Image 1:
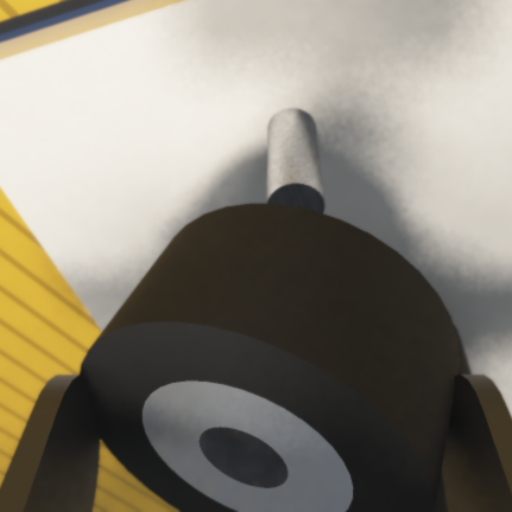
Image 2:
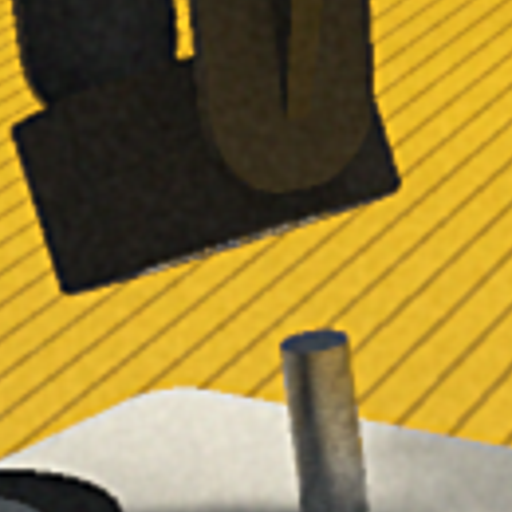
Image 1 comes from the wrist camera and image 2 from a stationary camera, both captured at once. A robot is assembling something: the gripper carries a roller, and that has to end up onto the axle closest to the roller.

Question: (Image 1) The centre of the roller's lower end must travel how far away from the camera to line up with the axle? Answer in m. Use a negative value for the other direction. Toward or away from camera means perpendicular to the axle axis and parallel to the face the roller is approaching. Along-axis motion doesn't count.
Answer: -0.0094
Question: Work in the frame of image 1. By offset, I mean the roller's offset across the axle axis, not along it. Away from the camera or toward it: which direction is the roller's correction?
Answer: Toward the camera.
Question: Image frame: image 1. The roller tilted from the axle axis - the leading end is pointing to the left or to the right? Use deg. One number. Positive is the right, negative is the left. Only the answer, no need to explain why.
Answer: 20
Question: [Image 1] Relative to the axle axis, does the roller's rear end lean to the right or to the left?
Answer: left
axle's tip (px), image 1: x=295, y=207
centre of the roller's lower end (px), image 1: x=300, y=326
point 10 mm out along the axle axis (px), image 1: x=298, y=251
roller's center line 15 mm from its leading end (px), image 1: x=261, y=415
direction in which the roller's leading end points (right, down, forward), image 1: [0.35, -0.57, 0.74]
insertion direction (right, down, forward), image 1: [0.00, -0.60, 0.80]
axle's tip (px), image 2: x=313, y=341
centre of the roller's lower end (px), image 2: x=233, y=244
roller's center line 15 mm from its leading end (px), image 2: x=195, y=124
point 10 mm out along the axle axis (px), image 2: x=303, y=263
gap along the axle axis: 0.0149 m
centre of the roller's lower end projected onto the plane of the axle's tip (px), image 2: x=249, y=362
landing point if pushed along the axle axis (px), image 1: x=296, y=254
